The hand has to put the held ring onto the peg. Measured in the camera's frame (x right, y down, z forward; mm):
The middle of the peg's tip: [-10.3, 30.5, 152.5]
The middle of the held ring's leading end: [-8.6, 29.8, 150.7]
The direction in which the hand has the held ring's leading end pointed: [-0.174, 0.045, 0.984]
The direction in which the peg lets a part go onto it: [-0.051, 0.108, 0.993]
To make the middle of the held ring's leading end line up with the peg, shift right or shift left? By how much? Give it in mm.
1.5 mm left
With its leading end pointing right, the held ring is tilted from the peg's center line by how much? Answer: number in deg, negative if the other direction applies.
-7
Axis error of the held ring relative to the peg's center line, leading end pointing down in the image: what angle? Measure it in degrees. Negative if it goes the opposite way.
-4
